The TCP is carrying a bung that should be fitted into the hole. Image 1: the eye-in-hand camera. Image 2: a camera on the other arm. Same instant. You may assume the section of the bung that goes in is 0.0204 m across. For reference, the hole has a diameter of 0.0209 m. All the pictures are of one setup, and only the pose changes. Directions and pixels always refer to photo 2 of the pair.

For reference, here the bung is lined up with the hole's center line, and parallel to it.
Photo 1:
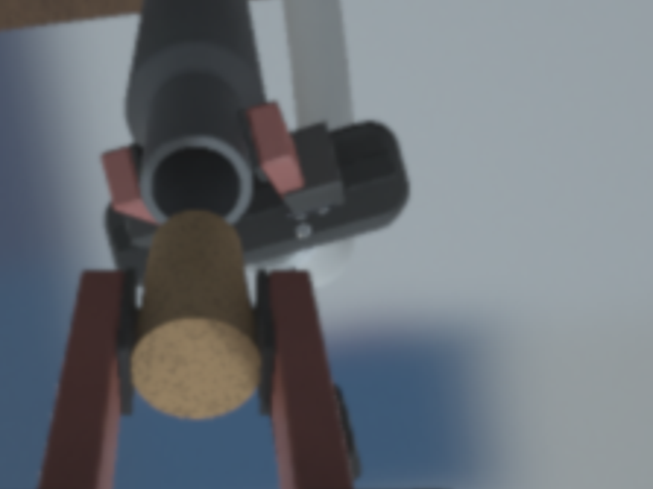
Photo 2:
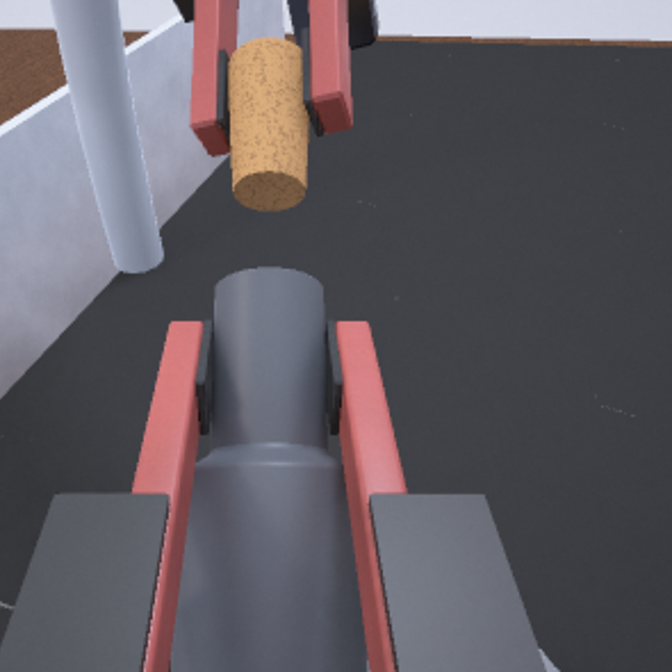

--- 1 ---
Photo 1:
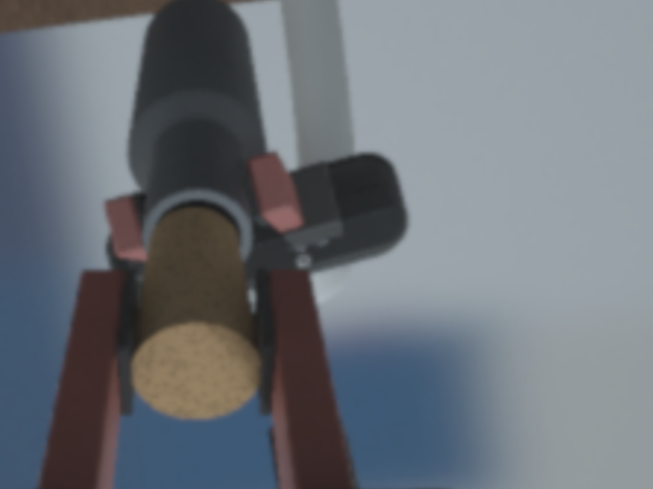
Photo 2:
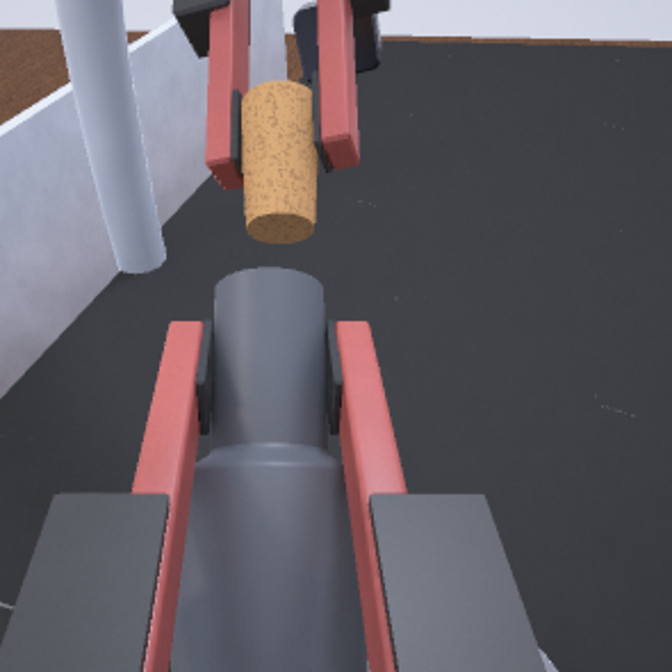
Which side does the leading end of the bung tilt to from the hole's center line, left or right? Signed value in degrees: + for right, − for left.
0
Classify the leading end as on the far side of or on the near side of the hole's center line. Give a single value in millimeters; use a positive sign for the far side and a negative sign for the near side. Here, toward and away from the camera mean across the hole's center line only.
11.6
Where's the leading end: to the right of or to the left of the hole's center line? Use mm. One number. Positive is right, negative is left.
2.8
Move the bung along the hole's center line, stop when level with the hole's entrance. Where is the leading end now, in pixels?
[280, 308]
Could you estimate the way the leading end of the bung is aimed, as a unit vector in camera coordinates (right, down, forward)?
[0.00, 0.97, -0.26]
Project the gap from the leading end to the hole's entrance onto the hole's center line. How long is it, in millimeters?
22.6 mm

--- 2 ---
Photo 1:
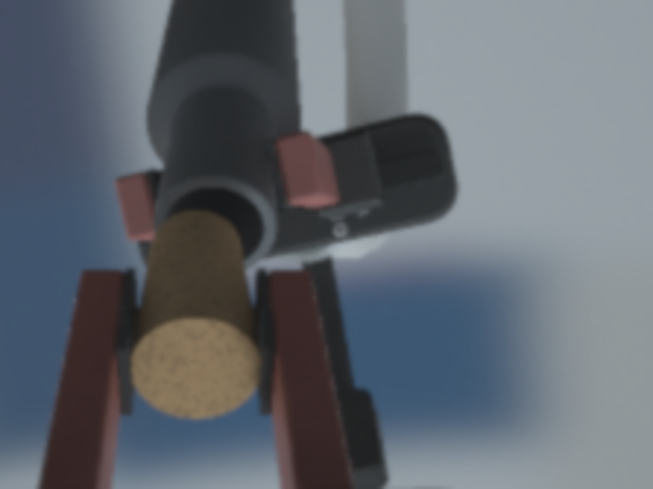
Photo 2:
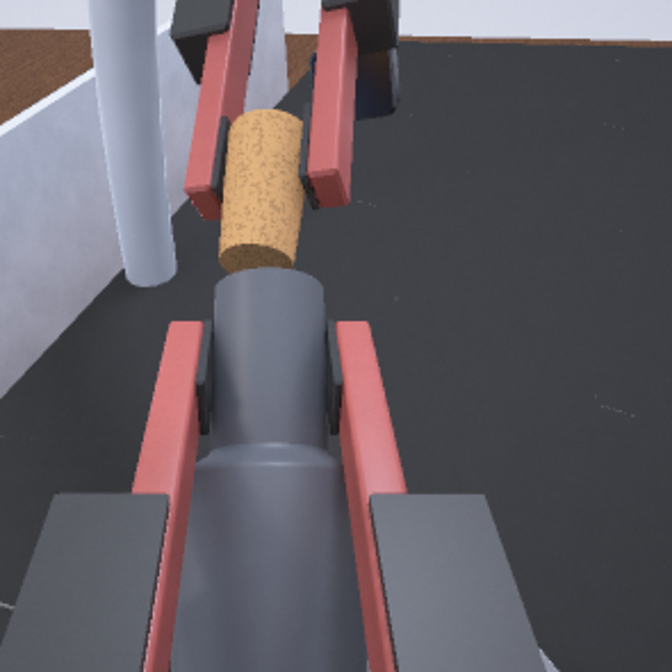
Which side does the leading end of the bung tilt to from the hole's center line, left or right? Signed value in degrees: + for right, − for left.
-5
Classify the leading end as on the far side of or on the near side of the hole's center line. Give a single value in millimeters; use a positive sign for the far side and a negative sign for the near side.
1.2
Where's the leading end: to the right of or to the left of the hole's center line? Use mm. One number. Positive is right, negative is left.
-3.2
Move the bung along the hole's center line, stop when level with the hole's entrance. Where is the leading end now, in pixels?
[255, 292]
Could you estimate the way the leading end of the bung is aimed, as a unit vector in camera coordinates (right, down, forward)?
[-0.09, 0.93, -0.36]
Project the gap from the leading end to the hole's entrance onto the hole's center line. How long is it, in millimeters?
7.5 mm

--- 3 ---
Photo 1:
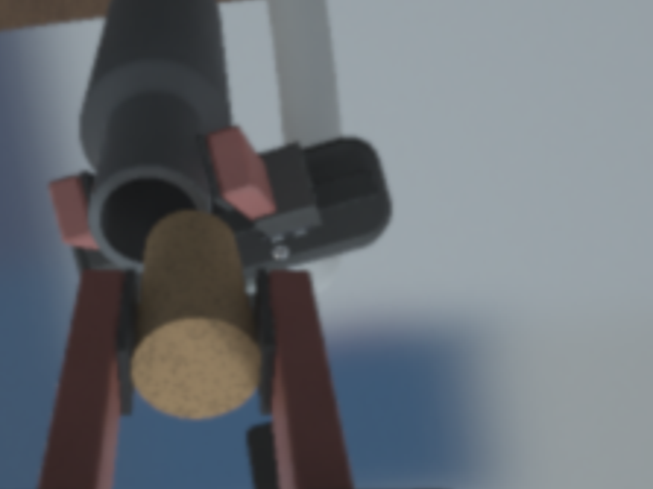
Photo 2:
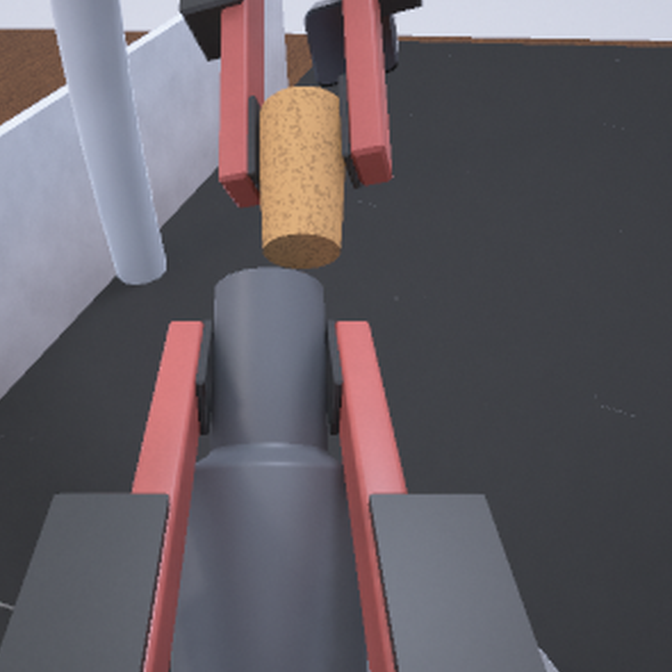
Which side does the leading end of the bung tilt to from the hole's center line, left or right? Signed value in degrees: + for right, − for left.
-1
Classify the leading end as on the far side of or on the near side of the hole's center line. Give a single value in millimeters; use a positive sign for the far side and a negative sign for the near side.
-4.3
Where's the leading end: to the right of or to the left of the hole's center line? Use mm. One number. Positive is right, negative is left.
7.7
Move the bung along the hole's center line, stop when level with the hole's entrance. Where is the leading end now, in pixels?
[302, 282]
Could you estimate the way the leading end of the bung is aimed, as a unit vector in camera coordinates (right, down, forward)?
[-0.02, 0.96, -0.29]
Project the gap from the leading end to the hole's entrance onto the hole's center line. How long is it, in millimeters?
7.7 mm

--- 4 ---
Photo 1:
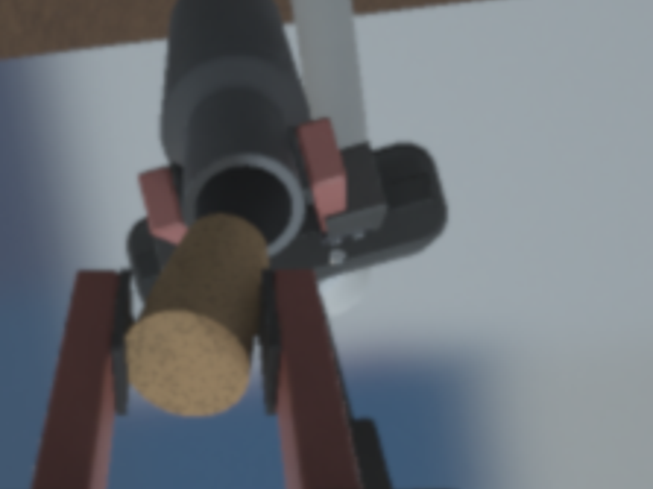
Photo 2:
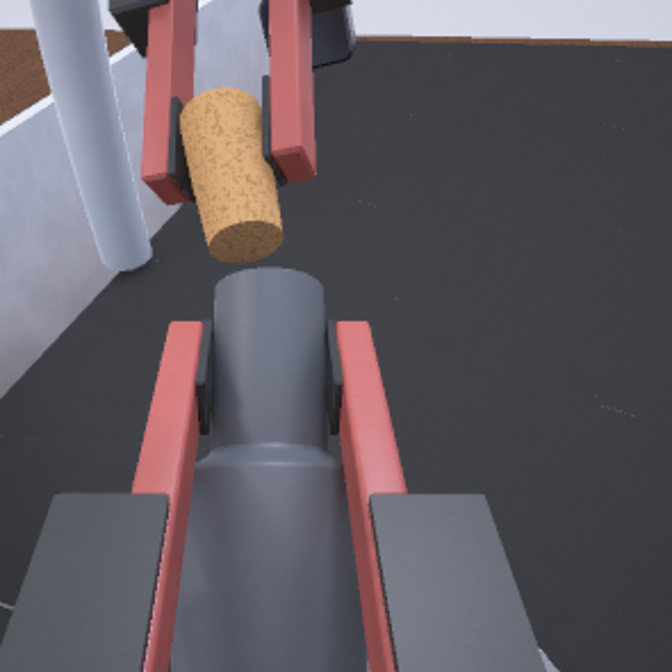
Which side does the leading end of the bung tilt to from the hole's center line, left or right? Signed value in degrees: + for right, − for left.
11
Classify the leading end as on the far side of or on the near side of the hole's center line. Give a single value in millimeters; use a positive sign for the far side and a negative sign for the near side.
-2.5
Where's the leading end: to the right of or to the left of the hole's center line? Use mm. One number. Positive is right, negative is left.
-5.5
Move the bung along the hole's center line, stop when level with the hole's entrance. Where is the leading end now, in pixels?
[245, 285]
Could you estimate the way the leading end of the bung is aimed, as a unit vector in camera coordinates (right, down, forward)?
[0.19, 0.91, -0.36]
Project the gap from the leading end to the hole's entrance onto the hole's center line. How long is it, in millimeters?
11.1 mm

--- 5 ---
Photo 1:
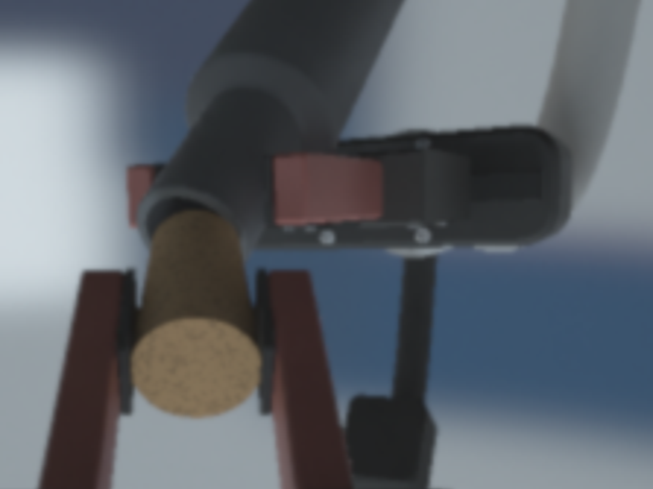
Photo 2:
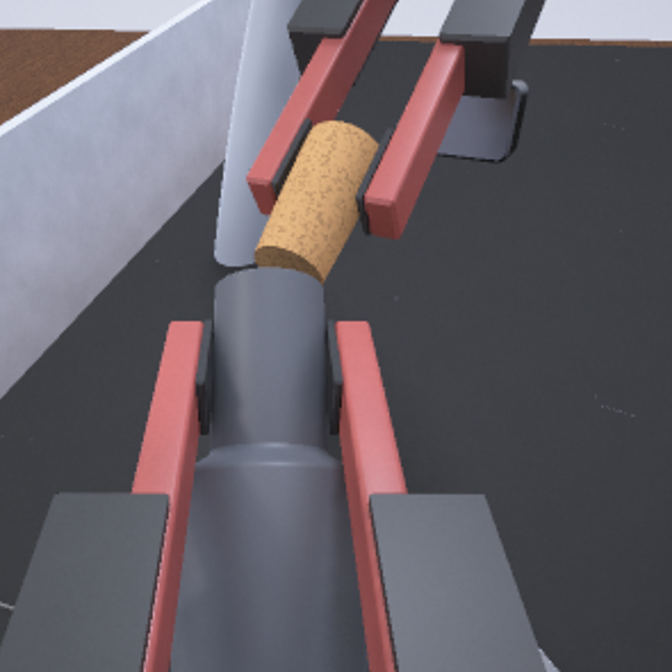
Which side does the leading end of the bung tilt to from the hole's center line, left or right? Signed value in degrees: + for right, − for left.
-24
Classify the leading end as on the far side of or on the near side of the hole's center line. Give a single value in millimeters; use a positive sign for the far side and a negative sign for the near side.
1.6
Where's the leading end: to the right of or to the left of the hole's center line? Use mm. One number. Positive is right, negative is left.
4.5
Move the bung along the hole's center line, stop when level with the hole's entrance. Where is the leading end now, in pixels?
[288, 292]
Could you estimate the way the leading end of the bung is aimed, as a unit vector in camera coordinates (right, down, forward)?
[-0.41, 0.85, -0.32]
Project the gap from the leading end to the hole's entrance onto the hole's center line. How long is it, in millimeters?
6.2 mm
